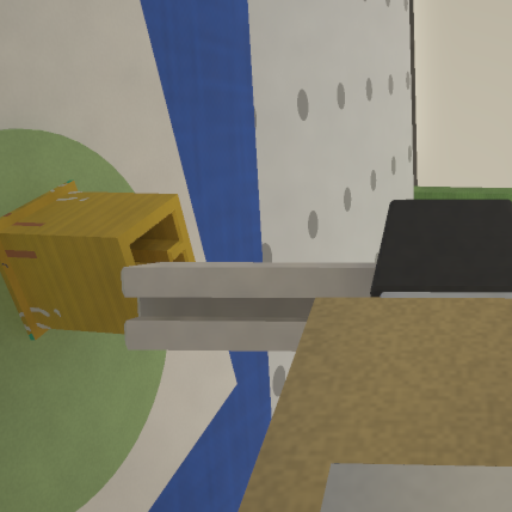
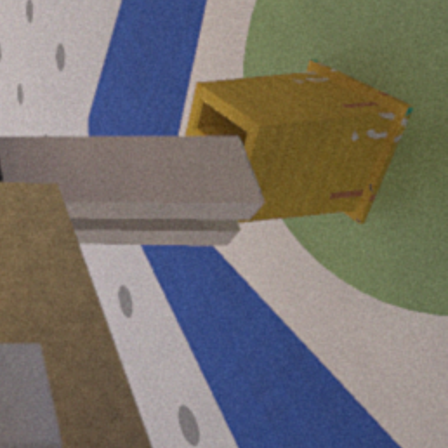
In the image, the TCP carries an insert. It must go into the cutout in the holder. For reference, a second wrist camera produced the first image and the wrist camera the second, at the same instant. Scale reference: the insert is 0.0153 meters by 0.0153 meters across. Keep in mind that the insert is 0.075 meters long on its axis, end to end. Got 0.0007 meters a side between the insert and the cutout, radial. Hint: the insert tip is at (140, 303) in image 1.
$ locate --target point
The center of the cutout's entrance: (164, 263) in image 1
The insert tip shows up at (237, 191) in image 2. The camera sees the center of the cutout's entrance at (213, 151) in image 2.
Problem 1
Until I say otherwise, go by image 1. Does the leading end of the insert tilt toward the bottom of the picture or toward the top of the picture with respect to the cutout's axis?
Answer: down
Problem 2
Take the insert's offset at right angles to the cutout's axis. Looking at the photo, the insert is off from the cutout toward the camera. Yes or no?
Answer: Yes
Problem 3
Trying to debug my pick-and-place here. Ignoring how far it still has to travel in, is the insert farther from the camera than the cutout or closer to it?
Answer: Closer
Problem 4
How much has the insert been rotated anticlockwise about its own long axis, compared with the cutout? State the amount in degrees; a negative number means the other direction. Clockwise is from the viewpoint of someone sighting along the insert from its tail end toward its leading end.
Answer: -24
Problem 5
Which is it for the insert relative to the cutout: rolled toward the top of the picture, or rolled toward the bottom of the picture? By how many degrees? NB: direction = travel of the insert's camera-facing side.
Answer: up, 24 degrees
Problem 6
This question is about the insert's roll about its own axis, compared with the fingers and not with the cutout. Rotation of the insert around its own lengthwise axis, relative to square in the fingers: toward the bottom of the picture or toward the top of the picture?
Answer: up
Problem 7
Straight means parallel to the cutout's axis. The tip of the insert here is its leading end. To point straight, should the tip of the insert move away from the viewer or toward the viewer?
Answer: away
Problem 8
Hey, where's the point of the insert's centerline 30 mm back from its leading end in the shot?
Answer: (291, 304)
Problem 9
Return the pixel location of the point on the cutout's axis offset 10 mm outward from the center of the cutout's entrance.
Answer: (205, 265)
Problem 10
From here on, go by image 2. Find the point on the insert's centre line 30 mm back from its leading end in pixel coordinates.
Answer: (80, 191)
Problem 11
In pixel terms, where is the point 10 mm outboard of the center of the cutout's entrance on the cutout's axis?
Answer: (169, 155)
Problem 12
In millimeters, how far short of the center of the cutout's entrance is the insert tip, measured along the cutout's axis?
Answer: 5 mm
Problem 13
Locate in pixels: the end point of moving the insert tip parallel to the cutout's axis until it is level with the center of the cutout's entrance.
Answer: (260, 189)
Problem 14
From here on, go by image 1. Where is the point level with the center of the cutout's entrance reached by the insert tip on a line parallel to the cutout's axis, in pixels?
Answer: (119, 302)
